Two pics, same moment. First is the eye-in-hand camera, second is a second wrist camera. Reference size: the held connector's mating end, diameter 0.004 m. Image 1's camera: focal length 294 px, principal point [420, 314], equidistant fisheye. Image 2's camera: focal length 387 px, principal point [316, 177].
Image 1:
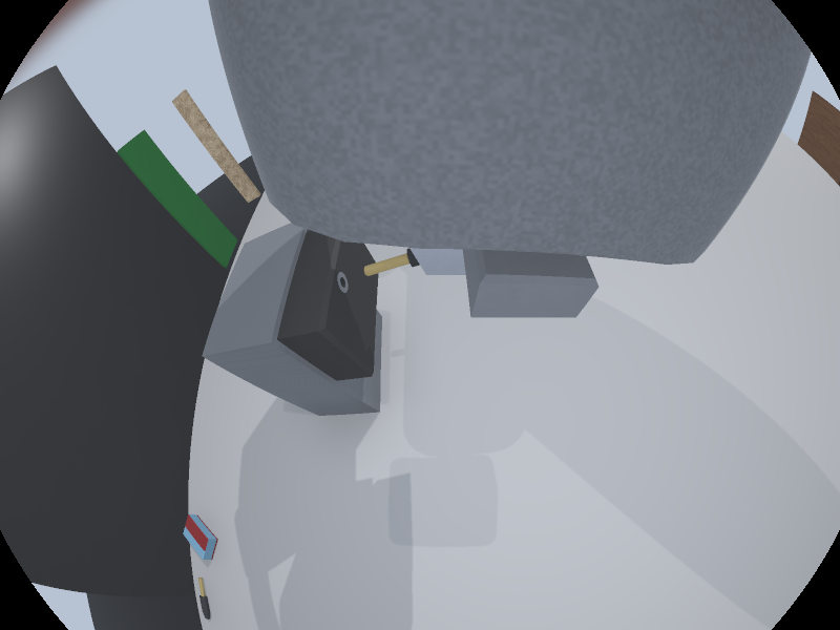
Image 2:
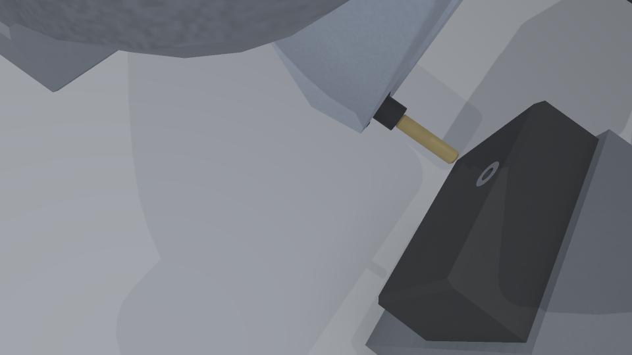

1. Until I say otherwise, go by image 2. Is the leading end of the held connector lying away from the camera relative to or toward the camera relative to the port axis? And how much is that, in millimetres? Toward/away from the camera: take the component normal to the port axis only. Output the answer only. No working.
toward, 1.7 mm
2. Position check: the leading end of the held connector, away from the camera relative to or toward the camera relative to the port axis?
toward
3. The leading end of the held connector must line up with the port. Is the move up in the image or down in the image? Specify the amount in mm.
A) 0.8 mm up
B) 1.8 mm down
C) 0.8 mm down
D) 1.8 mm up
D
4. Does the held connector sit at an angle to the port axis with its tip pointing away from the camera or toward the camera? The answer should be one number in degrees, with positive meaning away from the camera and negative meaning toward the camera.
+2.9
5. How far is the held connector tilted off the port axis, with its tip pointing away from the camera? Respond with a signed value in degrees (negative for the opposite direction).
+2.9
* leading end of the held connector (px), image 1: [365, 271]
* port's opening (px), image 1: [342, 282]
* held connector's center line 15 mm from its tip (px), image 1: [402, 260]
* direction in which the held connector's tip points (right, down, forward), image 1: [-0.95, 0.24, 0.21]
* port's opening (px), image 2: [487, 174]
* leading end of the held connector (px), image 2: [455, 159]
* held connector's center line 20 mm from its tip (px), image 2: [392, 115]
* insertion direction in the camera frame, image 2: [0.80, 0.60, -0.04]
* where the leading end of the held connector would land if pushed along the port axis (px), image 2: [484, 180]
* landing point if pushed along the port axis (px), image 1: [343, 277]
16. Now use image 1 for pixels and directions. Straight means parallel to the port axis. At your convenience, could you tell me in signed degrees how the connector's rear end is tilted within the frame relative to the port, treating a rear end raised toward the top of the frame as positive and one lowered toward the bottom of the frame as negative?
+3.0°
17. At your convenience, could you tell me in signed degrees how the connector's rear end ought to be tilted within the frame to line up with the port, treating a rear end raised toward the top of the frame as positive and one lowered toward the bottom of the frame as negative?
-3.0°
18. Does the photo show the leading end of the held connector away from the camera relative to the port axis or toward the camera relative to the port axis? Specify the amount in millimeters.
away, 1.6 mm
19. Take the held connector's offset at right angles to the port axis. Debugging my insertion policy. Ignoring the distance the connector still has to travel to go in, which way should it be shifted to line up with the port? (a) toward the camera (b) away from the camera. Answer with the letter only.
a
